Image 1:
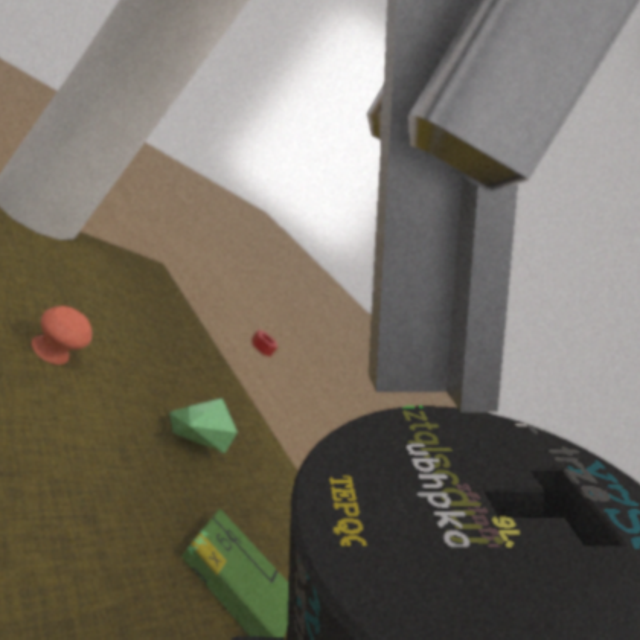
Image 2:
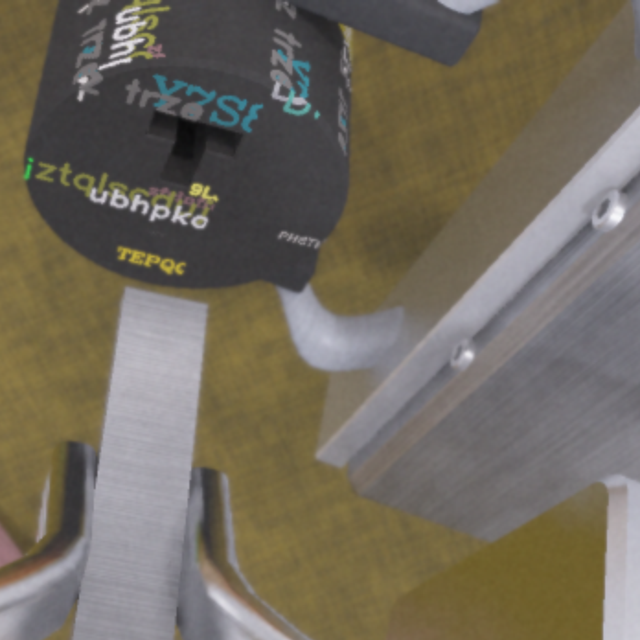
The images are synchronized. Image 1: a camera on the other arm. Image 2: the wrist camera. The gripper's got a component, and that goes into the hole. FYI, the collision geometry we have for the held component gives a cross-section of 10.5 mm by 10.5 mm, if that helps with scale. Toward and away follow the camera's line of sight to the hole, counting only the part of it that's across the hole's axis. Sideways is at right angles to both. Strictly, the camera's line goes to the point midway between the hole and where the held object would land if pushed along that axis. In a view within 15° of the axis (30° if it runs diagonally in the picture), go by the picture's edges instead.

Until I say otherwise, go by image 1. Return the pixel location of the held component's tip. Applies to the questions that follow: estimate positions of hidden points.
(423, 383)
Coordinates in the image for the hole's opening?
(540, 502)
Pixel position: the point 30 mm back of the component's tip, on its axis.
(443, 82)
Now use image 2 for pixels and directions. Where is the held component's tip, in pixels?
(157, 319)
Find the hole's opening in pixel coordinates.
(186, 155)
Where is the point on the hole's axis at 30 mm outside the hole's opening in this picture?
(161, 358)
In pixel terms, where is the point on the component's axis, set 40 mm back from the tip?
(119, 614)
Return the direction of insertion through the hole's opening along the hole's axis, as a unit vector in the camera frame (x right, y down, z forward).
[0.12, -0.87, 0.47]
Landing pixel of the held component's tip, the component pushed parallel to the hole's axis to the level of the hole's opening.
(168, 231)
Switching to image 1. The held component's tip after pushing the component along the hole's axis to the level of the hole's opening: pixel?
(414, 513)
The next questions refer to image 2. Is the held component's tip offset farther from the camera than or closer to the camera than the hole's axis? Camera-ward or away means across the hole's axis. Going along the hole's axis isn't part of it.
Farther
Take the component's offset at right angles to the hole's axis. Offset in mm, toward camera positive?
-14 mm
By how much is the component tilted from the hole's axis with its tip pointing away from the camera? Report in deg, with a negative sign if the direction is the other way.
0
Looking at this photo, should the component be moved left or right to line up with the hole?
It should be moved right.
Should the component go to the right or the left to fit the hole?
It should go to the right.
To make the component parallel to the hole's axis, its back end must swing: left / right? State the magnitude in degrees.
0 deg
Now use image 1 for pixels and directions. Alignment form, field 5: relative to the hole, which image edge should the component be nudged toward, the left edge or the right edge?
Right edge
